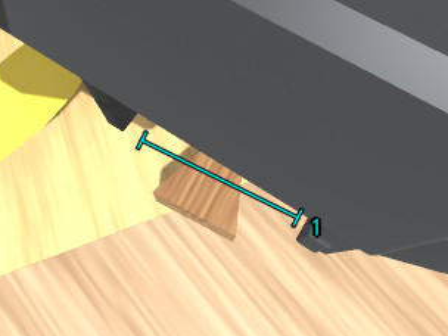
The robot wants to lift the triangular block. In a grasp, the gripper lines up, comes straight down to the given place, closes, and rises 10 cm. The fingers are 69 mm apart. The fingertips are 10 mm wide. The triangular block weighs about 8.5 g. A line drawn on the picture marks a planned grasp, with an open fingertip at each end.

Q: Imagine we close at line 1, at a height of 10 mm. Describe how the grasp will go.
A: It's held firmly, and lifts cleanly.
